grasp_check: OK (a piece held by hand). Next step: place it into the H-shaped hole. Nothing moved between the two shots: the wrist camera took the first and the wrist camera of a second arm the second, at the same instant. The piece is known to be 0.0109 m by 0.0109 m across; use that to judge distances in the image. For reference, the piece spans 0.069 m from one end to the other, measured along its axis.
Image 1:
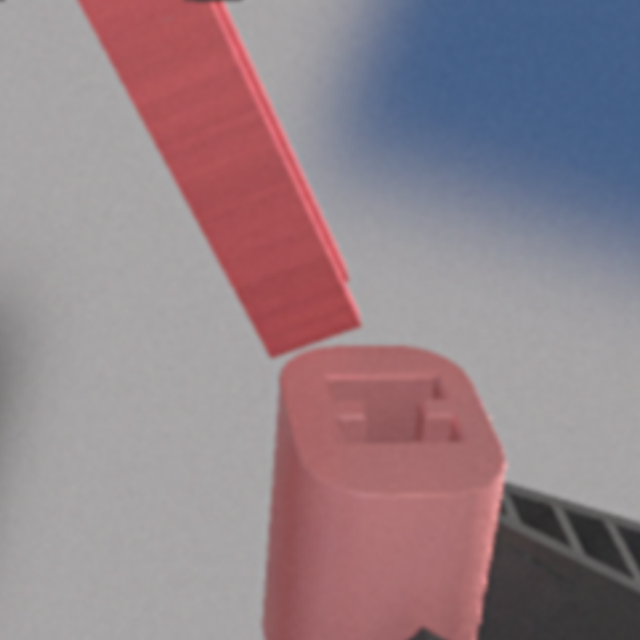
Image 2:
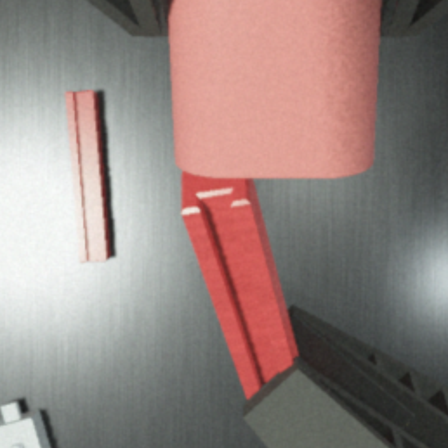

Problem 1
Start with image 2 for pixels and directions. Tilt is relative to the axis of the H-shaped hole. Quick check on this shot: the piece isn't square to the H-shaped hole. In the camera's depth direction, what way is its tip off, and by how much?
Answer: Toward the camera, 25°

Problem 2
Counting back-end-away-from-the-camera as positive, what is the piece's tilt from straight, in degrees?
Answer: 25 degrees

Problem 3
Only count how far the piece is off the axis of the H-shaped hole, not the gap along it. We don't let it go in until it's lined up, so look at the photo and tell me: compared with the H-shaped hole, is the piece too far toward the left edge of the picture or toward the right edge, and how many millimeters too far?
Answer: Toward the left edge, 8 mm

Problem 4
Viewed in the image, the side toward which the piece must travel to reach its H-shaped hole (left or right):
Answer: Right

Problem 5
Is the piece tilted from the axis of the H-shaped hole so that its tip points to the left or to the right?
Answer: Left

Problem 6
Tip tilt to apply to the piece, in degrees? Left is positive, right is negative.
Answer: -10°

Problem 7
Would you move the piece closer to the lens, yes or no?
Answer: Yes

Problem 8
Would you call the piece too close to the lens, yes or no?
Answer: No
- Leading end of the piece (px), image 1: (310, 314)
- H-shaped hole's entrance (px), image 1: (393, 406)
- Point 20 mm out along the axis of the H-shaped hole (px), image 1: (412, 250)
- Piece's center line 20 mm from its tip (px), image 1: (247, 187)
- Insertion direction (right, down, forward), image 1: [-0.01, 0.88, 0.47]
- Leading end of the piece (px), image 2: (214, 182)
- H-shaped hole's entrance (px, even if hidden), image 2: (265, 155)
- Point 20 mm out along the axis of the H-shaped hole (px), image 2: (266, 277)
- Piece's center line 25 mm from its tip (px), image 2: (243, 278)
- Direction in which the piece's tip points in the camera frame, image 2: [-0.16, -0.66, -0.74]
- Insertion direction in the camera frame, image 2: [0.00, -0.92, -0.39]
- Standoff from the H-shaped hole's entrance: 7 mm
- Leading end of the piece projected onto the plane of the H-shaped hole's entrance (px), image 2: (213, 138)
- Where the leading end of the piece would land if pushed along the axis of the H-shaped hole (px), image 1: (305, 367)

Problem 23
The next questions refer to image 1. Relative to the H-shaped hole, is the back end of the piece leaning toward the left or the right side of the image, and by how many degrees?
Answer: Toward the left side, 22 degrees
